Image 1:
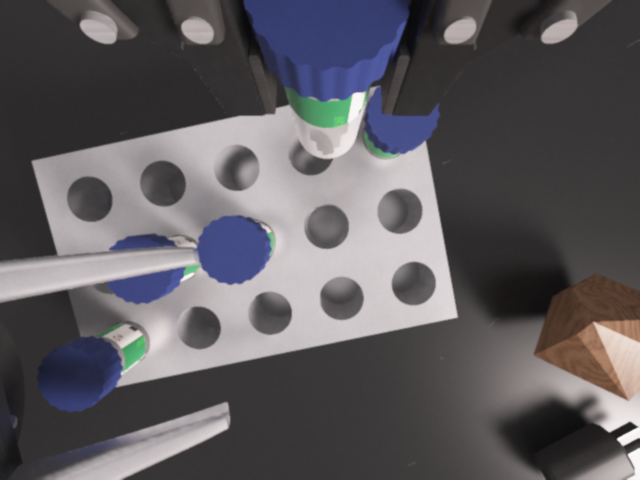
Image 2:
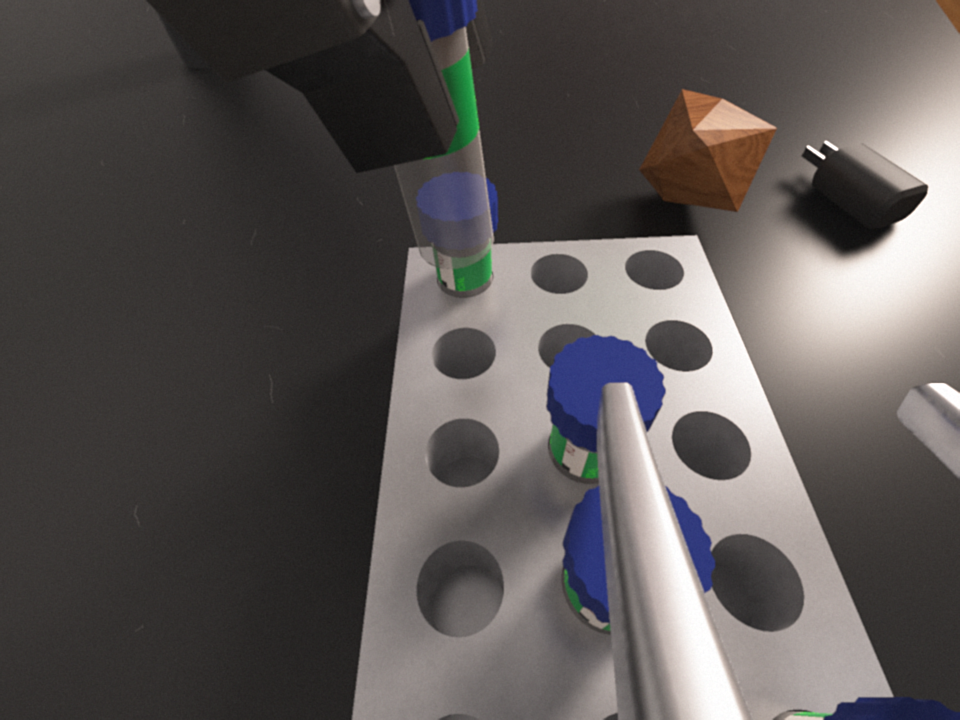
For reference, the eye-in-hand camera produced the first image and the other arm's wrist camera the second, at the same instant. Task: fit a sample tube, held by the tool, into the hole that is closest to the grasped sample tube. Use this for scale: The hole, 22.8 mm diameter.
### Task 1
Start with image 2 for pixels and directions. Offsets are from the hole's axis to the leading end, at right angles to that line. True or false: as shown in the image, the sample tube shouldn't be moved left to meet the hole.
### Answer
False
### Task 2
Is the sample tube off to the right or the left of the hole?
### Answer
It's off to the right.
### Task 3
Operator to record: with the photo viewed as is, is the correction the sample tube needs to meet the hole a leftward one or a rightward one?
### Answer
Leftward
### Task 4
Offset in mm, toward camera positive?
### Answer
-8 mm
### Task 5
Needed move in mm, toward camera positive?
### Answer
8 mm
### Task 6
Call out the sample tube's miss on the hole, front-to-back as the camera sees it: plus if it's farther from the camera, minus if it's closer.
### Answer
+8 mm
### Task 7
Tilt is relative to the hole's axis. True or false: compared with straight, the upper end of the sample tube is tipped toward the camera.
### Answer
False
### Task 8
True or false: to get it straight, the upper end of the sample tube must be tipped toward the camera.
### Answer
True
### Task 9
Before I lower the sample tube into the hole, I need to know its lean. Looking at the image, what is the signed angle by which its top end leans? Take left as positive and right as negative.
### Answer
4.3°
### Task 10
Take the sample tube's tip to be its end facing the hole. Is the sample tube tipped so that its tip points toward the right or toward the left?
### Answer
Its tip points toward the right.
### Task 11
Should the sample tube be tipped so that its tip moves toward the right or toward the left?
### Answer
Its tip should move toward the left.
